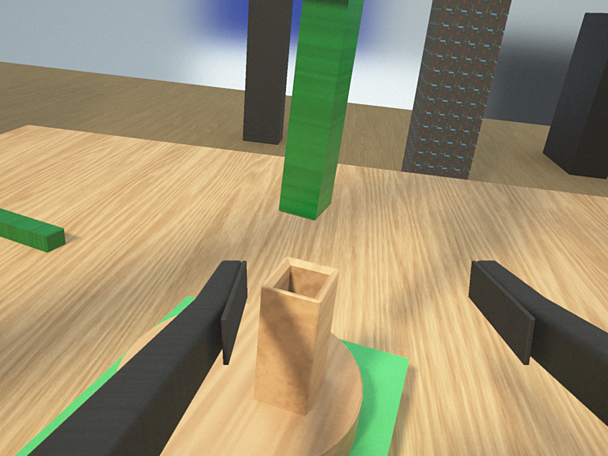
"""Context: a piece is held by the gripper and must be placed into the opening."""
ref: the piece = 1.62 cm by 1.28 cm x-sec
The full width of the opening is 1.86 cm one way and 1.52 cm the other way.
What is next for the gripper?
Shift the piece 1.4 mm right and 2.6 mm toward the camera. Then slide it straight in.

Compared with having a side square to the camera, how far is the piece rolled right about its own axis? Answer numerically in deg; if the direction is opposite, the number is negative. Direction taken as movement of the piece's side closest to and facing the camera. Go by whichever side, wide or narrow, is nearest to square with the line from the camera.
-17
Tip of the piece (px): (305, 208)
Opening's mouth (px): (302, 277)
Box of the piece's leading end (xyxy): [280, 197, 328, 220]
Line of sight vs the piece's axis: 67°
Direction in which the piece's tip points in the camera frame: [-0.13, 0.90, 0.42]
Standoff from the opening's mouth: 25.0 mm
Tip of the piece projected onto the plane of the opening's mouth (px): (298, 273)
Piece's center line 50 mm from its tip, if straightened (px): (321, 50)
